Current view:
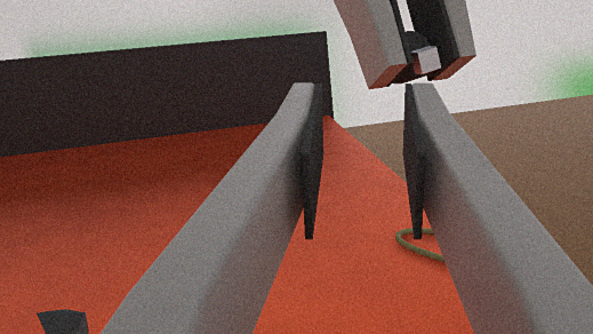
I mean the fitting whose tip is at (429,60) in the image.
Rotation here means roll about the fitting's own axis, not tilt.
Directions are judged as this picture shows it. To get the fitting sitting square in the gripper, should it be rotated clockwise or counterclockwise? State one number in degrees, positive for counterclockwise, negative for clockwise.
-10
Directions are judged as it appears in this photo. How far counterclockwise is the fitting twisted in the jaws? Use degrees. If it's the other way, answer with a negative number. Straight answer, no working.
10
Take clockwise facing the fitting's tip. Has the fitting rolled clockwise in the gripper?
no
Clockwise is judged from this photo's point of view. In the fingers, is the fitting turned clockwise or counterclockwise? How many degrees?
10° counterclockwise
